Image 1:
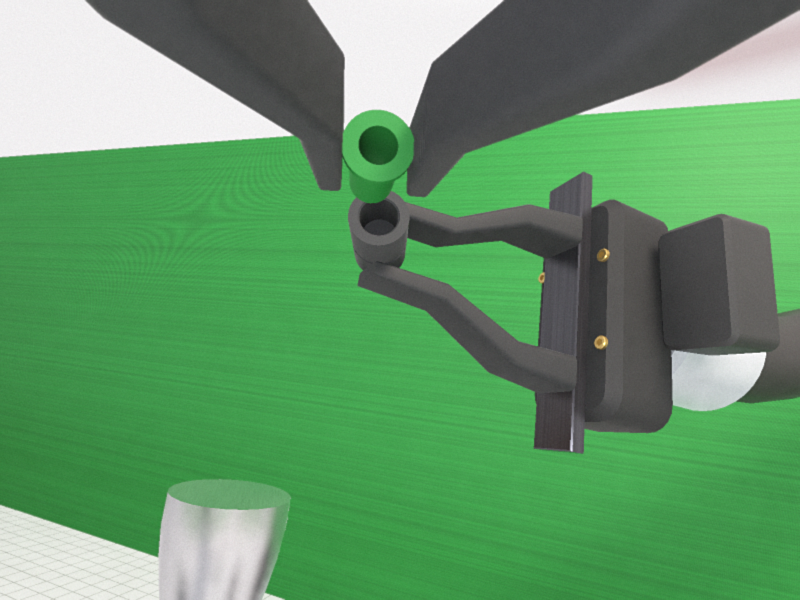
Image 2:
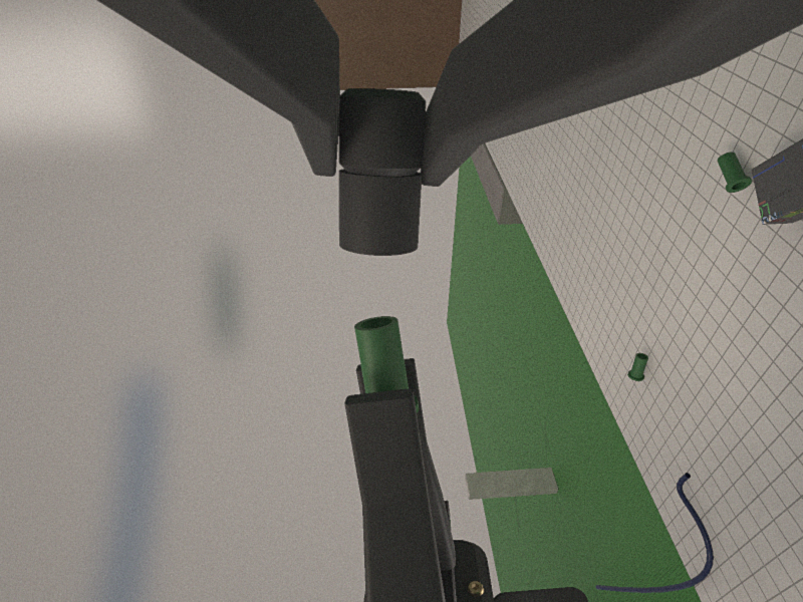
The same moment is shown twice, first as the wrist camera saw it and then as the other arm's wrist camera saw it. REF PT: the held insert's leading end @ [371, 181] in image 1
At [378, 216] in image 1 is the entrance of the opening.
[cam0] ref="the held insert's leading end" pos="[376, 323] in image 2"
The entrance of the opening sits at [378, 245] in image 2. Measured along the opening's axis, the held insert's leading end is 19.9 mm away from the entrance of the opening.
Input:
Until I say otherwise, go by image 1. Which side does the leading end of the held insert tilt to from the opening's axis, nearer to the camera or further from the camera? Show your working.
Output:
Leading end at [371, 181]
20 mm back along its center line: [376, 152]
If it were straight, that would be at [368, 135]
The difference has a component of 16.6 px nearer to the camera
At about 4.29 px/mm, that's 16.6 / 4.29 = 3.9 mm
Its tail end leans asin(3.9 / 20) = 11° that way, so its leading end points further from the camera
So: further

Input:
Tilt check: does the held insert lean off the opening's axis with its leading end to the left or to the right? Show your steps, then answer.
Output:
Leading end at [371, 181]
20 mm back along its center line: [376, 152]
If it were straight, that would be at [368, 135]
The difference has a component of 7.8 px to the right
At about 4.83 px/mm, that's 7.8 / 4.83 = 1.6 mm
Its tail end leans asin(1.6 / 20) = 5° that way, so its leading end points to the left
So: left

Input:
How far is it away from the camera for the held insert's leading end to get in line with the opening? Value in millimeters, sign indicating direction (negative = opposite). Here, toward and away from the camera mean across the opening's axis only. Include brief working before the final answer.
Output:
Image 1: leading end at [371, 181], opening at [378, 216]
Image 2: leading end at [376, 323], opening at [378, 245]
Let g be the gap along the axis, d the offset away from image 1's camera, and s the offset to the right in image 1
s ≈ -1.6 mm
In image 1 it looks 8.5 mm out along the axis: 0.41 g + 0.91 d + 0.01 s = 8.5
In image 2 it looks 18.9 mm out along the axis: 0.97 g - 0.04 d + 0.24 s = 18.9
Solving: g = 19.9 mm, d = 0.4 mm
So: -0.4

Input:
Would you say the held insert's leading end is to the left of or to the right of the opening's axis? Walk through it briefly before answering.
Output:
Leading end at [371, 181], opening at [378, 216]
Gap along the axis ≈ 19.9 mm
Pushed straight in, it lands at [373, 215]
Its miss has a component of 5.6 px to the left
Scale that way ≈ 3.47 px/mm
Offset = 5.6 / 3.47 = 1.6 mm
So: left

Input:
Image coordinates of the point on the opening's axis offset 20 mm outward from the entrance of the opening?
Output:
[377, 182]

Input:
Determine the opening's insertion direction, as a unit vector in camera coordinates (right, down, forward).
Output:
[-0.03, 0.25, 0.97]

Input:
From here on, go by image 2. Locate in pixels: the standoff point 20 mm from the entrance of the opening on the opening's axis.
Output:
[376, 326]

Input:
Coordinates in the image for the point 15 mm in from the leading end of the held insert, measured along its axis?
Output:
[385, 379]

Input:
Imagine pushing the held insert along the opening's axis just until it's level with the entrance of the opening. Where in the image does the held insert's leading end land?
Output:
[378, 243]
